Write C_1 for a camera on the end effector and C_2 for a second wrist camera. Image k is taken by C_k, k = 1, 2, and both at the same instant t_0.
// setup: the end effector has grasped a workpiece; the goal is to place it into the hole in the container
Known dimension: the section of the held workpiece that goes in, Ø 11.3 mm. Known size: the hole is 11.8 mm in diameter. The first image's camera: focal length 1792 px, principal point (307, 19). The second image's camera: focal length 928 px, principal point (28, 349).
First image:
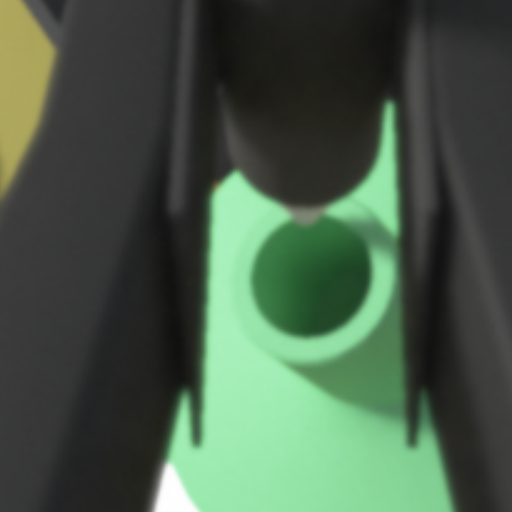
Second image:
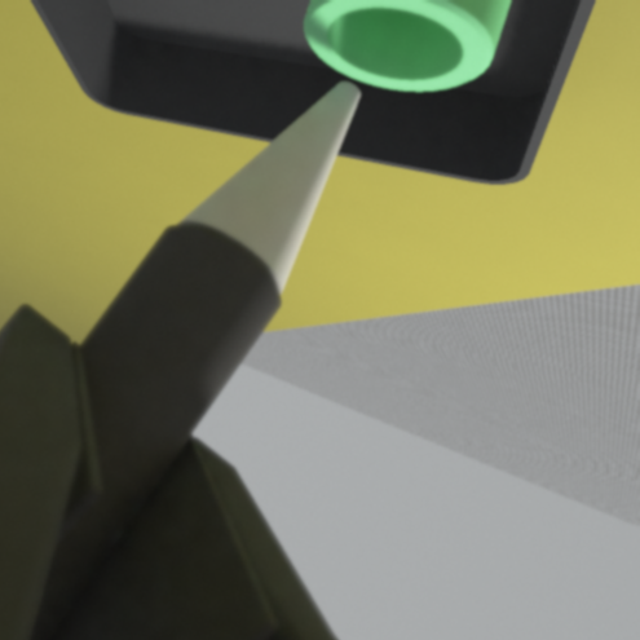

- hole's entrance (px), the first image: (311, 275)
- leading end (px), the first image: (305, 213)
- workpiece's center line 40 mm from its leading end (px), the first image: (304, 48)
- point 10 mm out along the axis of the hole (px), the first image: (279, 247)
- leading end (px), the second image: (349, 90)
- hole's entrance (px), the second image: (393, 45)
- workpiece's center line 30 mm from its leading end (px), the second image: (169, 341)
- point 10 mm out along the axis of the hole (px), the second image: (359, 147)
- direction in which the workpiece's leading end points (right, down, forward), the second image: [0.59, -0.79, 0.15]
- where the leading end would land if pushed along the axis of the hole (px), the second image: (358, 63)
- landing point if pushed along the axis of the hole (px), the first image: (314, 221)
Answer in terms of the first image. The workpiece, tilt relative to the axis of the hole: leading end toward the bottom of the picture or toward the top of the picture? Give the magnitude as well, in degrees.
down, 1°
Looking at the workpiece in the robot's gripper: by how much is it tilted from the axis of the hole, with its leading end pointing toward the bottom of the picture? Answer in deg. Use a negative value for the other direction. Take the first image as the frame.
1
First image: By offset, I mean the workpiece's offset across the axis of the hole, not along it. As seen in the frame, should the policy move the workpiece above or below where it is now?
Below
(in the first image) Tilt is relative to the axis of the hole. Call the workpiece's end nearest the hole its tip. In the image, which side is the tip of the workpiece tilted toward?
Left
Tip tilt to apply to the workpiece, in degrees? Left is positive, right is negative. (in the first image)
-16°
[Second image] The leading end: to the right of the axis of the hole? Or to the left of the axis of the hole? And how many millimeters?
left, 2.4 mm
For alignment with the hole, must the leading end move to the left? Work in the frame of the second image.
no
